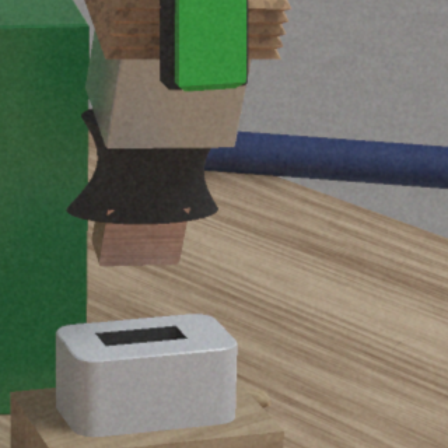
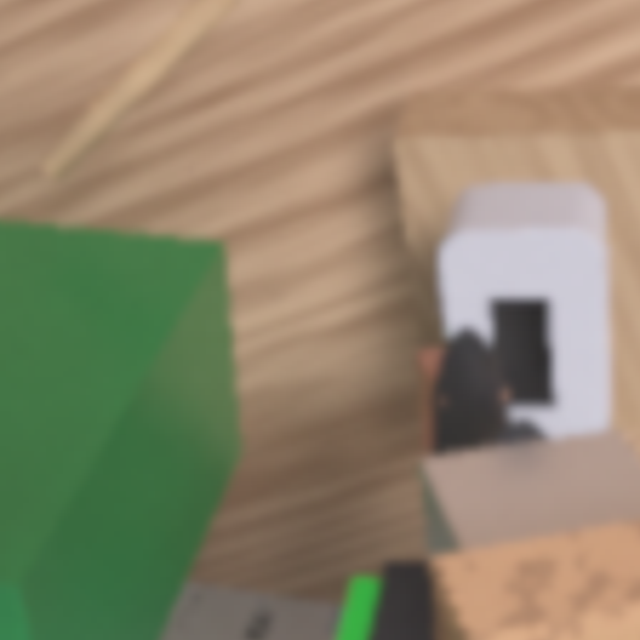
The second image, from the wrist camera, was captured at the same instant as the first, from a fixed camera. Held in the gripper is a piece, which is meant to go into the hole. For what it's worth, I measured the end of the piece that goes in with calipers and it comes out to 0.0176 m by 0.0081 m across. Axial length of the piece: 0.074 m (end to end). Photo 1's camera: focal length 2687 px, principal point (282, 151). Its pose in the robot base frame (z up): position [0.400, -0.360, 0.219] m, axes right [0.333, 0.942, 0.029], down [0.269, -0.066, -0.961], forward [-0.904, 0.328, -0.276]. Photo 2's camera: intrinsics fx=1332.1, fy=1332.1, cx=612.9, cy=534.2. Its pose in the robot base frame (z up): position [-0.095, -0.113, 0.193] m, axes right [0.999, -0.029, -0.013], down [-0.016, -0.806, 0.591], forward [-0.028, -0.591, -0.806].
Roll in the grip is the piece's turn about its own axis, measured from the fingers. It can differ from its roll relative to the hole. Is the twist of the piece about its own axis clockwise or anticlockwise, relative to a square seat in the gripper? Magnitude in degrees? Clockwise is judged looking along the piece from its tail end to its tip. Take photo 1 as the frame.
0 degrees
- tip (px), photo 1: (134, 254)

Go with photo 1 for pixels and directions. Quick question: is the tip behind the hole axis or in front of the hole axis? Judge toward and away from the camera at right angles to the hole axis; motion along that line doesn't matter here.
behind

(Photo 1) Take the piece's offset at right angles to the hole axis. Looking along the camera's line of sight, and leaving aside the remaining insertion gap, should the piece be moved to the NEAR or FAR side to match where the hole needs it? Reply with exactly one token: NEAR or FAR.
NEAR
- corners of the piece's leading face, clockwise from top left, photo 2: (416, 351), (474, 343), (480, 454), (425, 463)
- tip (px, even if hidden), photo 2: (449, 404)
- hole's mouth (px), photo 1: (141, 335)
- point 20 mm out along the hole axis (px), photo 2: (512, 428)

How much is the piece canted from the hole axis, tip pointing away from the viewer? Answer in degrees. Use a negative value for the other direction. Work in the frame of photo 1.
19

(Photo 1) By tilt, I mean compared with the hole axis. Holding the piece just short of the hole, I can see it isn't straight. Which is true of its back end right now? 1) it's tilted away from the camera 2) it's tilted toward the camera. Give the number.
2
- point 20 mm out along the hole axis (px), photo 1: (142, 245)
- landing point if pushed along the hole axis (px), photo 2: (461, 349)

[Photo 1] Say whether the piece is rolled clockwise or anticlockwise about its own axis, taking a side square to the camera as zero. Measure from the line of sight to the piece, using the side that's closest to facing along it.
anticlockwise
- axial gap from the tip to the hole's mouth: 15.2 mm
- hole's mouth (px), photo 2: (523, 354)
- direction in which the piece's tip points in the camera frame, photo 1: [-0.17, 0.81, 0.56]

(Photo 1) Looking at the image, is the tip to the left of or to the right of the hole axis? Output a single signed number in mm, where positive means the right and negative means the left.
-1.6

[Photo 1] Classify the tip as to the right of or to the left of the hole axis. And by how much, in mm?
1.6 mm left
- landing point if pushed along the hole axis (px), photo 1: (133, 321)

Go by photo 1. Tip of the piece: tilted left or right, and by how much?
Left by 7°

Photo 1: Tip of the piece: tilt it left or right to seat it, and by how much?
Right by 7°
